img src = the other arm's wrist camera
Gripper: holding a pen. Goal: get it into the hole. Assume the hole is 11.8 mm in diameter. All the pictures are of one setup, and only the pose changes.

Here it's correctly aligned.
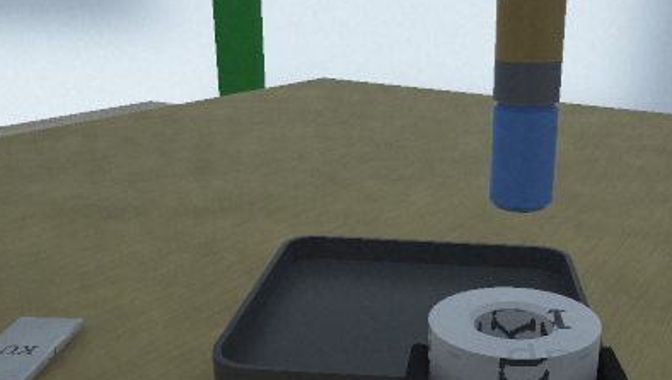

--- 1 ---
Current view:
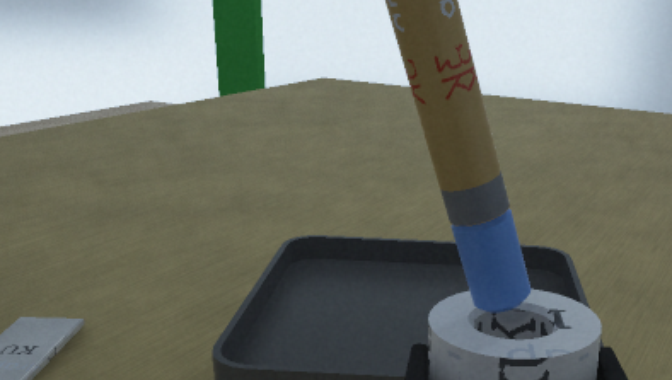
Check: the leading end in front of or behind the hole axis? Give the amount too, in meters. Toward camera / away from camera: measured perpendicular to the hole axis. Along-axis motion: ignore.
0.0012 m behind

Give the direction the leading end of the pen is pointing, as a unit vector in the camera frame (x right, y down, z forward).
[0.28, 0.86, 0.43]

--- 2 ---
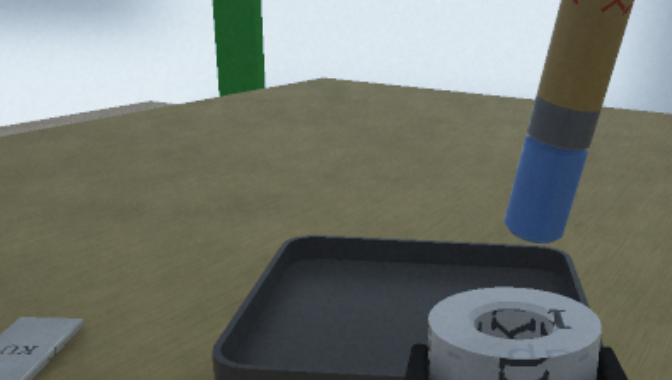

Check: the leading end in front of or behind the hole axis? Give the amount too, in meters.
0.0026 m behind

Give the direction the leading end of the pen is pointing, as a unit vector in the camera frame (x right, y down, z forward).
[-0.19, 0.85, 0.50]

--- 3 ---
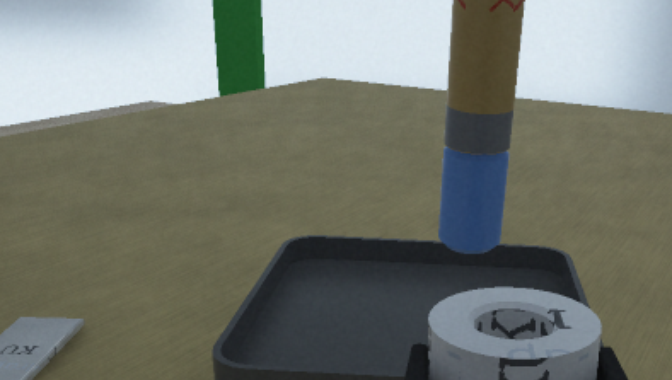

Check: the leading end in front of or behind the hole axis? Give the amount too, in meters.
0.0012 m in front

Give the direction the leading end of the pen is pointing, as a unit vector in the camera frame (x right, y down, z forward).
[-0.05, 0.88, 0.47]

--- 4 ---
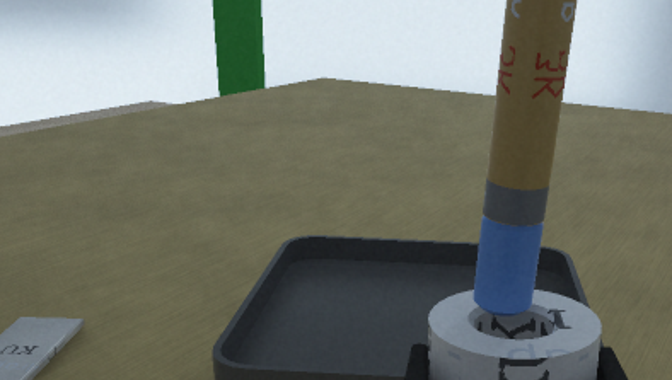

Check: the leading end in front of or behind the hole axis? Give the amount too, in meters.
0.0015 m behind

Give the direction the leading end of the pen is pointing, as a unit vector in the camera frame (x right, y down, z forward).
[-0.08, 0.89, 0.45]

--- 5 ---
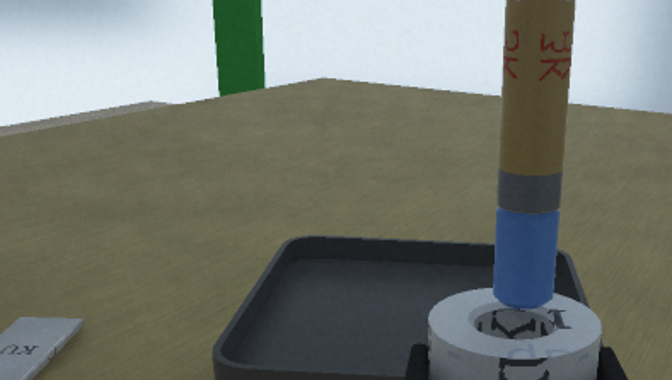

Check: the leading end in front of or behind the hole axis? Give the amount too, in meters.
0.0001 m in front

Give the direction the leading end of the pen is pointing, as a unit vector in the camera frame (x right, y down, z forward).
[-0.01, 0.92, 0.39]

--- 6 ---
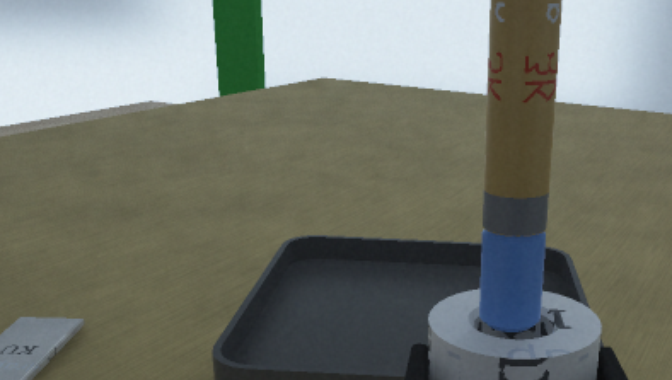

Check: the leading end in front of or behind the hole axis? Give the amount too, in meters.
0.0030 m in front

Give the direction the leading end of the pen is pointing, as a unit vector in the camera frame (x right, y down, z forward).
[-0.01, 0.92, 0.39]

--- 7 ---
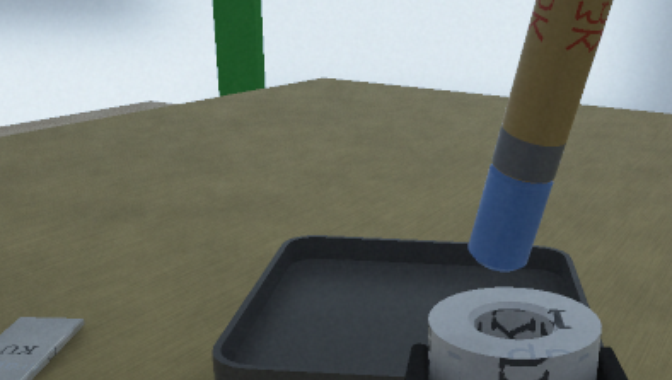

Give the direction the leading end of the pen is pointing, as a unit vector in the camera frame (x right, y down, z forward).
[-0.21, 0.81, 0.55]
